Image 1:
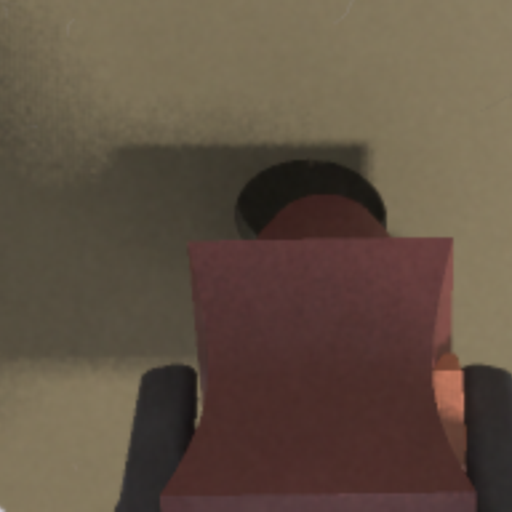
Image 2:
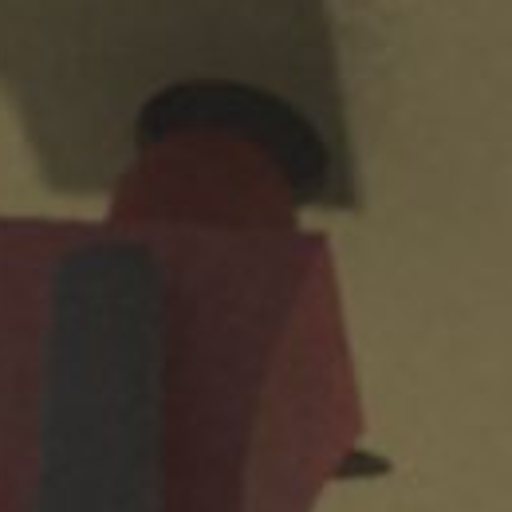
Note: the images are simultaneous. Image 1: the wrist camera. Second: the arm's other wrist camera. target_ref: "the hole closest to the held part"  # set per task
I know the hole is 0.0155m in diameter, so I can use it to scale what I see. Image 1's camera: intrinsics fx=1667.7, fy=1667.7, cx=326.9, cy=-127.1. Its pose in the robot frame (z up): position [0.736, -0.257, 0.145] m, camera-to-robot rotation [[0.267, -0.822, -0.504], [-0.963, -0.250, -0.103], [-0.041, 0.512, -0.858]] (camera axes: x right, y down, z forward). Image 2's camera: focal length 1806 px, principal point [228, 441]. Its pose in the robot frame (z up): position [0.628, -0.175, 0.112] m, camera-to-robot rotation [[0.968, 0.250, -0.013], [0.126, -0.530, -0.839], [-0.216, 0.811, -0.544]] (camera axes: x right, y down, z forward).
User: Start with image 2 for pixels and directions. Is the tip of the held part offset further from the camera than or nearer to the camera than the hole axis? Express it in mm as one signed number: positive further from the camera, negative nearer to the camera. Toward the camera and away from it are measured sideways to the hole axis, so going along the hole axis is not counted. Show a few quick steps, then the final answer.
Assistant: Image 2: tip at [216, 177], hole at [230, 152]
Image 1: tip at [324, 235], hole at [310, 218]
Let g be the gap along the axis, d the offset away from image 2's camera, and s the offset to the right in image 2
s ≈ -0.5 mm
In image 2 it looks 2.2 mm out along the axis: 0.75 g + 0.67 d = 2.2
In image 1 it looks 1.5 mm across the axis (right is positive): 0.96 d + 0.28 s = 1.5
Solving: g = 1.4 mm, d = 1.7 mm
Answer: 1.7
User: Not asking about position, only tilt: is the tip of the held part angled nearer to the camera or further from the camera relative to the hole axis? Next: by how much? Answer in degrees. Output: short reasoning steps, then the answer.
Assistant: If it were straight, the held part would be seen about 49° from end-on
It's seen about 51° from end-on
Its tail end leans 51 - 49 = 2° further from the camera, so its tip points nearer to the camera
Answer: 2° nearer
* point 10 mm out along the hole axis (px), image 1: [305, 289]
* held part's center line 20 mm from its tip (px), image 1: [323, 388]
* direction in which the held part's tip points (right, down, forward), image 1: [0.00, -0.50, 0.86]
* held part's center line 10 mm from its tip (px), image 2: [189, 278]
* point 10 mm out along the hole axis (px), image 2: [201, 249]
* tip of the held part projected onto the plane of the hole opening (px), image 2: [220, 164]
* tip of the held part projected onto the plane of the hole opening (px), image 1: [325, 226]
